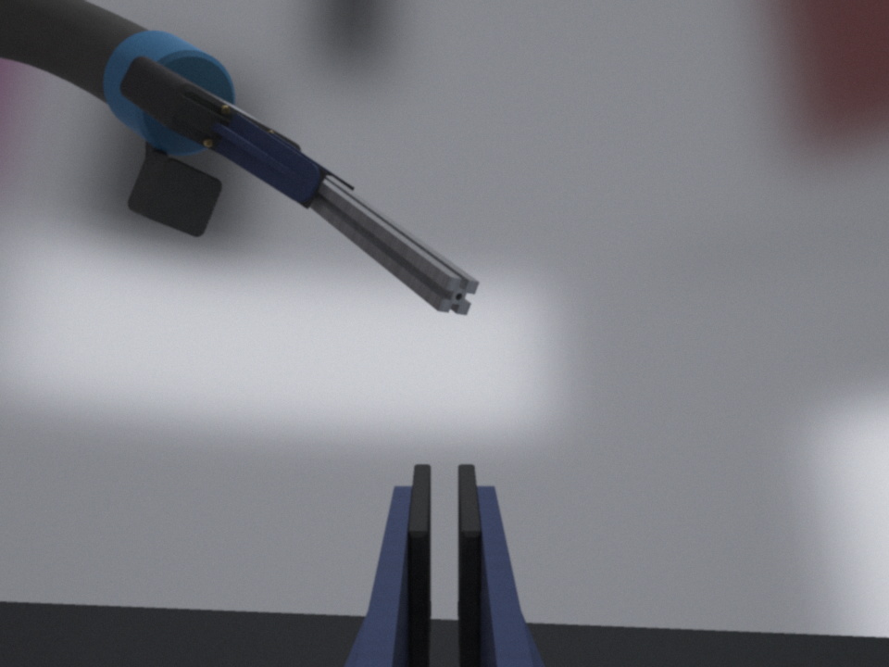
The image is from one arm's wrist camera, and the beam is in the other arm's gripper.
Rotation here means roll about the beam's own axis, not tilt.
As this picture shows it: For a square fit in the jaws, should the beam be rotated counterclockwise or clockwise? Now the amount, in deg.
clockwise, 14°
